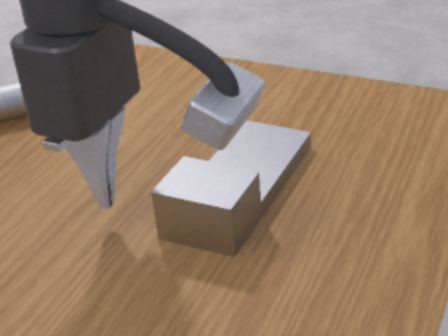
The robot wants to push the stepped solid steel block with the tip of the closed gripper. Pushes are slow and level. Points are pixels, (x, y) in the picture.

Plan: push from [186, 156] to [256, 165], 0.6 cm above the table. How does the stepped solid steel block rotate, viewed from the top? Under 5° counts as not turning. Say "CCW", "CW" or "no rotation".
CW
